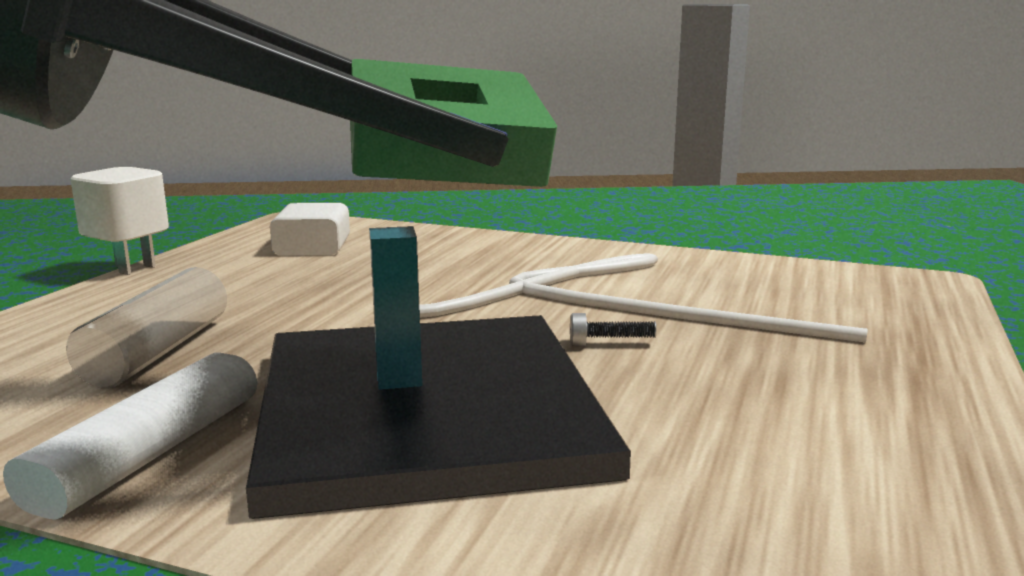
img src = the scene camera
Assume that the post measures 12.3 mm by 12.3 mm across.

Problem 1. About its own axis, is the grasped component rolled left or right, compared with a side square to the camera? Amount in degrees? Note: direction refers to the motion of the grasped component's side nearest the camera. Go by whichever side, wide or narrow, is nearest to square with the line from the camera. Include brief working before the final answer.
Across its lower end, its midline runs from (350,141) to (531,153)
Square to the camera, that would run from (351,137) to (532,157)
So it's rolled about 8° right
So: Right, 8°

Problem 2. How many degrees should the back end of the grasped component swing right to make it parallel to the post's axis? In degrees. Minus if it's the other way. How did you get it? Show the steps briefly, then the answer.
Lower end at (442,147)
10 mm back along its center line: (446,111)
If it were straight, that would be at (441,109)
The difference has a component of 4.3 px right
At about 3.8 px/mm, that's 4.3 / 3.8 = 1.1 mm
Its back end leans asin(1.1 / 10) = 6° that way, so its lower end points left
So: -6

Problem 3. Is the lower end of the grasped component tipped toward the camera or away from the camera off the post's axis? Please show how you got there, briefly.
If it were straight, the grasped component would be seen about 81° from end-on
It's seen about 70° from end-on
Its back end leans 81 - 70 = 11° toward the camera, so its lower end points away from the camera
So: Away

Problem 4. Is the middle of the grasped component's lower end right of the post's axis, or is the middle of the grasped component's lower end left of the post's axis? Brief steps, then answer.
Lower end at (442,147), post at (392,232)
Gap along the axis ≈ 22.8 mm
Pushed straight on, it lands at (445,230)
Its miss has a component of 52.4 px right
Scale that way ≈ 3.66 px/mm
Offset = 52.4 / 3.66 = 14.3 mm
So: Right

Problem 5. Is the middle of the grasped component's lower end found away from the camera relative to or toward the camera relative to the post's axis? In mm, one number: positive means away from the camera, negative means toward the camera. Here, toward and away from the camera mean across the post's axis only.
0.9

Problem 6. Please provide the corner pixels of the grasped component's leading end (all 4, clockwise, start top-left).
(349,112), (515,123), (549,187), (352,176)

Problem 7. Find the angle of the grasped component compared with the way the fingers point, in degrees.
75°

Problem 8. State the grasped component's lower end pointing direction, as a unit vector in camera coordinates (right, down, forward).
[-0.13, 0.87, 0.47]

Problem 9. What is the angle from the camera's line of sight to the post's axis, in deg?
76°

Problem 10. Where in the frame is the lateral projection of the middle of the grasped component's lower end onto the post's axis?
(388,148)

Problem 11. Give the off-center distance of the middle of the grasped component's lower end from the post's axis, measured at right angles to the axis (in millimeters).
14.3 mm
